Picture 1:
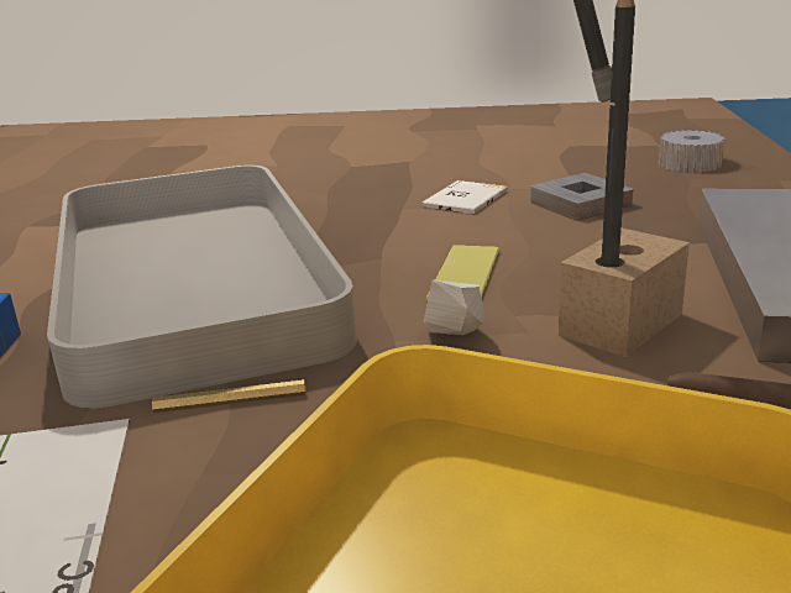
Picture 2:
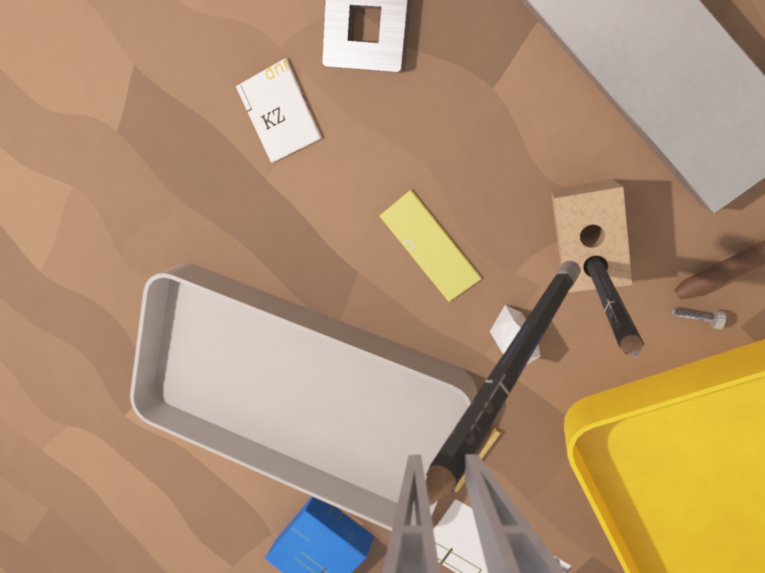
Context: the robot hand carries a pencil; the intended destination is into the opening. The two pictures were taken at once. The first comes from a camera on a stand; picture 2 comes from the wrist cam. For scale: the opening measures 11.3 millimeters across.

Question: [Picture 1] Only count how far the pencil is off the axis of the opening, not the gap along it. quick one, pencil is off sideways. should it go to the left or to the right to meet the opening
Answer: to the right

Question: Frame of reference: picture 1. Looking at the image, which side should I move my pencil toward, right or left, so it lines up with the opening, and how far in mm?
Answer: Right, 11.1 mm

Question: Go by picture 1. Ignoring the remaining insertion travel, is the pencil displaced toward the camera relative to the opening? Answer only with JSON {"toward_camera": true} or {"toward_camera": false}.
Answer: {"toward_camera": false}

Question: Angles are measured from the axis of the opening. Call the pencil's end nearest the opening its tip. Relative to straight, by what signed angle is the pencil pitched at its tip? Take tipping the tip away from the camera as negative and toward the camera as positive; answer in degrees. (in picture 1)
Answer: +4°

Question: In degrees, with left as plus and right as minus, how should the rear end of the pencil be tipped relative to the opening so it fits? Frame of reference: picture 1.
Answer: -17°

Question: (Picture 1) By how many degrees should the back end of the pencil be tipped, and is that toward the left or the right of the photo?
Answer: 17°, toward the right.

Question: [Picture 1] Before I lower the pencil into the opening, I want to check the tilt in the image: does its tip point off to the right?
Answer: Yes
